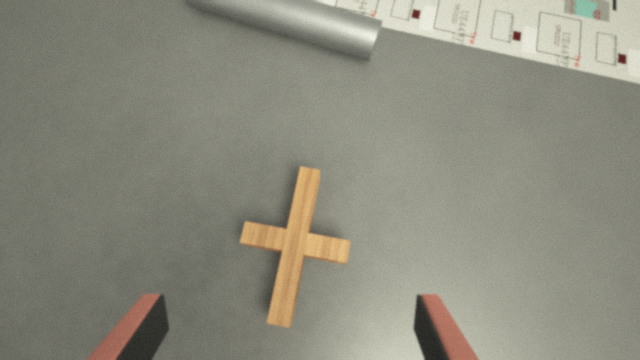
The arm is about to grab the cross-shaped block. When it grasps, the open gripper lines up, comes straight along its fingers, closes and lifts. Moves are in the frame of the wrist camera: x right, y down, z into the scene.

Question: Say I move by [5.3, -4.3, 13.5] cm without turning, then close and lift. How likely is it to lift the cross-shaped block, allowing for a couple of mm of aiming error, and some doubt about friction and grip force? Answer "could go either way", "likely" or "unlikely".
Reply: unlikely
